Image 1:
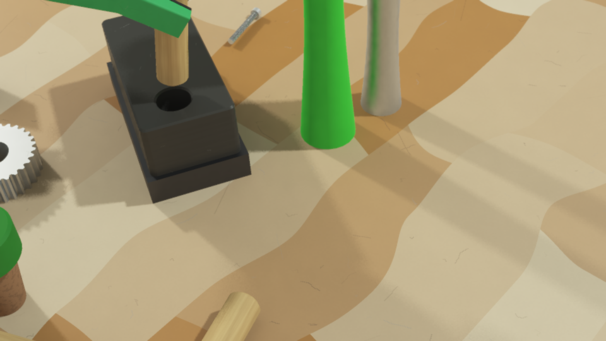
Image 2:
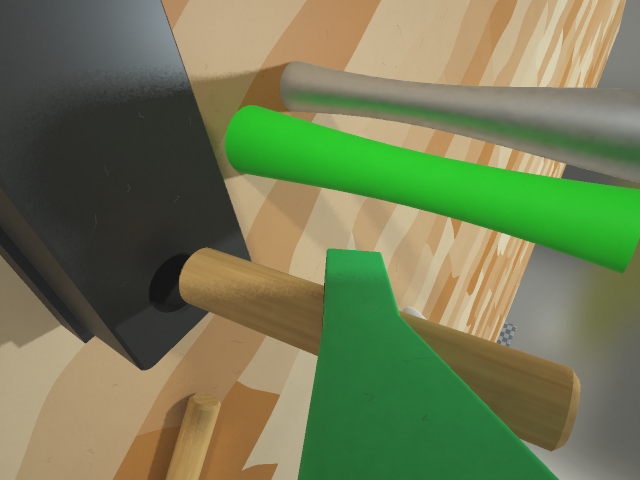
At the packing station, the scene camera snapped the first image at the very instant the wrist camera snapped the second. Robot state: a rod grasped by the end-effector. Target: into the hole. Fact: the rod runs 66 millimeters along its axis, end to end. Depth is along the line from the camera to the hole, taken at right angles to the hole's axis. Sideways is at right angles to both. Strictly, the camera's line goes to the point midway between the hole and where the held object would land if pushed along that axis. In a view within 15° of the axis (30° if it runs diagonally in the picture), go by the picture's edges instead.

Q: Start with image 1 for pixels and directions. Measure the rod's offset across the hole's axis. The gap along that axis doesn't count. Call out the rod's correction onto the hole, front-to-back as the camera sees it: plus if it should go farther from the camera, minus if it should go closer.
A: -5 mm

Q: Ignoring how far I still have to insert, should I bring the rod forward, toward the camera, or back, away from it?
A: I should bring it forward.

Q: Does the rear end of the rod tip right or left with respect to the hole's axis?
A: right

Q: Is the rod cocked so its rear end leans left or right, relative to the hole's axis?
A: right

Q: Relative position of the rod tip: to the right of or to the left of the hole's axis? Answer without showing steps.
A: right

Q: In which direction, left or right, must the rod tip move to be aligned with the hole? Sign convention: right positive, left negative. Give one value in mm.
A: -1

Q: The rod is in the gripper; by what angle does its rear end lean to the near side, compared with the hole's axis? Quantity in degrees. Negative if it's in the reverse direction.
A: 2

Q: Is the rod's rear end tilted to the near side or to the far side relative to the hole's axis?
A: near side
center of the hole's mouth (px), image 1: [173, 98]
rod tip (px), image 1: [172, 78]
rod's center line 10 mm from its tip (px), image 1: [172, 56]
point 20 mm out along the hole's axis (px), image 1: [164, 54]
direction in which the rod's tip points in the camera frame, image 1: [-0.09, 0.71, 0.70]
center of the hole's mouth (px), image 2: [178, 284]
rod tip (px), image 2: [196, 274]
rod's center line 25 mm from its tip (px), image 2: [305, 314]
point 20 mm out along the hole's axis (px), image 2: [248, 322]
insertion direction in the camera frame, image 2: [-0.81, -0.29, 0.51]
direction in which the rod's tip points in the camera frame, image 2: [-0.88, -0.25, 0.40]
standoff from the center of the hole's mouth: 6 mm
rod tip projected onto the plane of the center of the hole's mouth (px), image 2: [177, 264]
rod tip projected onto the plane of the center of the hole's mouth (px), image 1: [175, 90]
